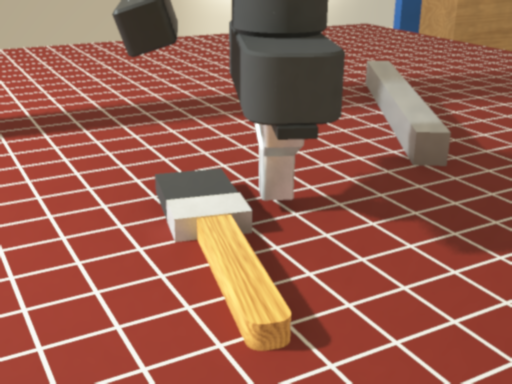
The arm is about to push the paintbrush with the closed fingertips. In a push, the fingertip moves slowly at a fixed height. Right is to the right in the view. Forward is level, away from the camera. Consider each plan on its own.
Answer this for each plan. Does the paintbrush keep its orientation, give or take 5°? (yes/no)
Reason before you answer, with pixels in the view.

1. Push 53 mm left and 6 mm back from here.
Center of mass: (214, 226)
Path: (275, 193) to (183, 196)
Looking along the push, its line passes 37 mm right of the center of mass.
Pushing on the right turns it counterclockwise.
Answer: no

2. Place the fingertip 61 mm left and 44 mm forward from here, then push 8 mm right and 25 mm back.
Center of mass: (214, 226)
Path: (178, 167) to (187, 182)
The line of the push goes through the center of mass.
That leaves almost no lever to turn it.
Answer: yes
